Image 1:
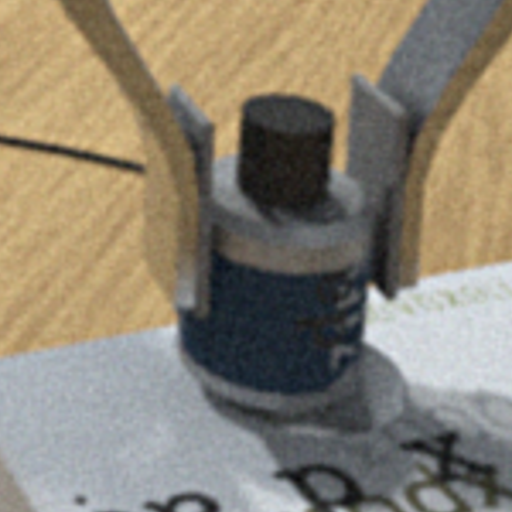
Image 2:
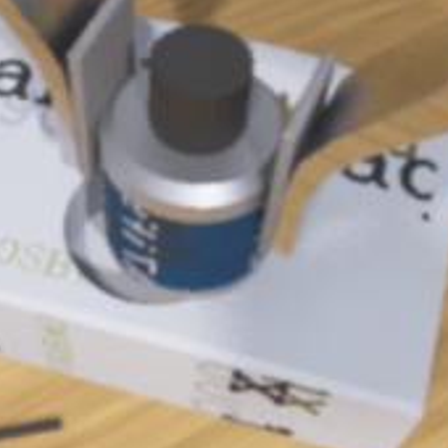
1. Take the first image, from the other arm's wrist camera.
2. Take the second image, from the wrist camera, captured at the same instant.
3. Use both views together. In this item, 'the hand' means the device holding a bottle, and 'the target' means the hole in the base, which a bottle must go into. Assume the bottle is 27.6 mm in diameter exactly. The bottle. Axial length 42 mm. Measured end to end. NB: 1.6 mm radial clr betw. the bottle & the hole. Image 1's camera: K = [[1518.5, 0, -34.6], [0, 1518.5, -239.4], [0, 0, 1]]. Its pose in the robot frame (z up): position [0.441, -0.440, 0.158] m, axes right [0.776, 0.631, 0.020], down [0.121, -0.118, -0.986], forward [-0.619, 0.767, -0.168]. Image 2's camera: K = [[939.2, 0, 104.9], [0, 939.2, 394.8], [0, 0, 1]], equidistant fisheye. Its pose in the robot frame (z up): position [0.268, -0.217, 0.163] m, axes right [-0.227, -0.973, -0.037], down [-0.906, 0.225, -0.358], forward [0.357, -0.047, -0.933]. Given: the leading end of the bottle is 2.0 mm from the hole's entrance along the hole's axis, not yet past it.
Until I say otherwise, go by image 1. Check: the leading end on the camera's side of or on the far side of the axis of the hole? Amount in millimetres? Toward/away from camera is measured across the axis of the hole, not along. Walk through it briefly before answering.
Image 1: leading end at [266, 366], hole at [304, 374]
Image 2: leading end at [188, 232], hole at [153, 224]
Let g be the gap along the axis, d the offset away from image 1's camera, and s the offset to the right in image 1
s ≈ -5.8 mm
In image 1 it looks 0.4 mm out along the axis: 0.86 g + 0.51 d + 0.01 s = 0.4
In image 2 it looks -1.2 mm out along the axis: 0.52 g - 0.56 d + 0.65 s = -1.2
Solving: g = 2.1 mm, d = -2.6 mm
=> camera's side, 2.6 mm

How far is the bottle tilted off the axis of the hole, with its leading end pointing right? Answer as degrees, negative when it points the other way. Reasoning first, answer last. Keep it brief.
Leading end at [266, 366]
30 mm back along its center line: [281, 185]
If it were straight, that would be at [276, 181]
The difference has a component of 5.3 px right
At about 6.88 px/mm, that's 5.3 / 6.88 = 0.8 mm
Its tail end leans asin(0.8 / 30) = 2° that way, so its leading end points left
=> -2

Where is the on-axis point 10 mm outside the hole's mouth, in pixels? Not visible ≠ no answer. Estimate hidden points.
[308, 314]

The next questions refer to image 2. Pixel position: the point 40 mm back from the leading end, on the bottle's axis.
[201, 68]

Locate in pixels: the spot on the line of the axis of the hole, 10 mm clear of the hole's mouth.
[154, 192]

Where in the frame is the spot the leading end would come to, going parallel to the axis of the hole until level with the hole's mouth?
[187, 239]

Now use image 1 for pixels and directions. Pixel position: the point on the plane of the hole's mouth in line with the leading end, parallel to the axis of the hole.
[265, 378]

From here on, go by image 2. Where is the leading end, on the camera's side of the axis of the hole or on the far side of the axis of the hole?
camera's side

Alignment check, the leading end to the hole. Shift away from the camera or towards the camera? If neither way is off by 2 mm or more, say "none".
away
